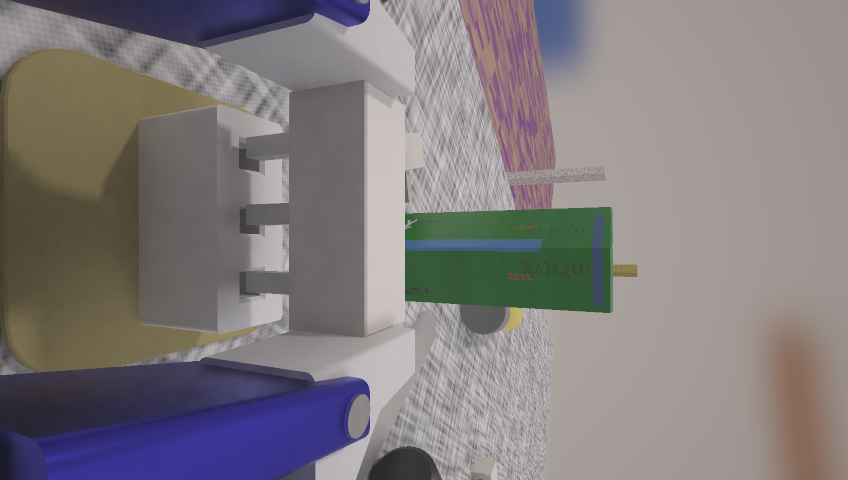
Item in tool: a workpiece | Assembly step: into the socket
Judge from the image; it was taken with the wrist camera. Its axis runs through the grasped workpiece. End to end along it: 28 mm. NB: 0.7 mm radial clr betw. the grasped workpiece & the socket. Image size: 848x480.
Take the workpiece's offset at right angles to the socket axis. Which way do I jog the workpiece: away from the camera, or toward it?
away

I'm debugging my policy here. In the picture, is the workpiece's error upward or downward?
Upward

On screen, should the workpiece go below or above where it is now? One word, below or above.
below
